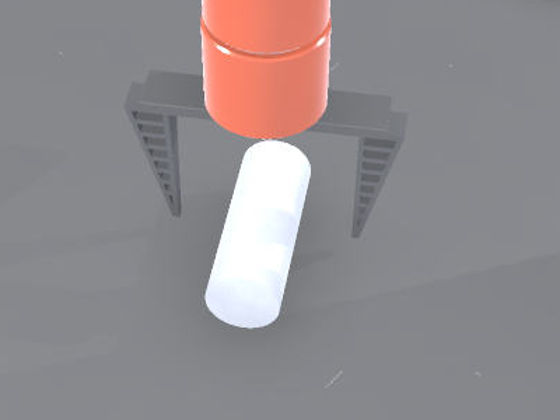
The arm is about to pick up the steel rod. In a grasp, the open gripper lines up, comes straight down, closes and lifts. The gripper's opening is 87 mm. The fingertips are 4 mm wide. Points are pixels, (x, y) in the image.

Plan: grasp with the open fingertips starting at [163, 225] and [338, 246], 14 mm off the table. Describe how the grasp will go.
It's held firmly, and lifts cleanly.
